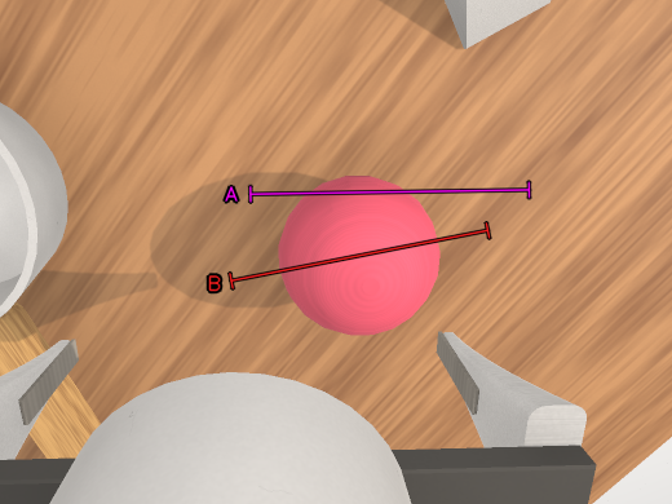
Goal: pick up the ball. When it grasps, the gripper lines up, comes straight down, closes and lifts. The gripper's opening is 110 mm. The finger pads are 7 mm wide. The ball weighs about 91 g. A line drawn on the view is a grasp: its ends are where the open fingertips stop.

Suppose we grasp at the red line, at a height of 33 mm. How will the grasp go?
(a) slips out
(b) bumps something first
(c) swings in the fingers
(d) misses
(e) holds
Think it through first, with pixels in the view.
Open fingertips: [231, 280] and [487, 230]
Way in: clear.
The fingers overlap it by 34 mm from their tips.
Width at the pads: 66 mm
Once gripped, the pads press on it head-on.
Weight: about 91 g
Center of mass: [357, 254], 1 mm horizontally from the middle of where it's gripped
The pads can hold that.
Answer: e
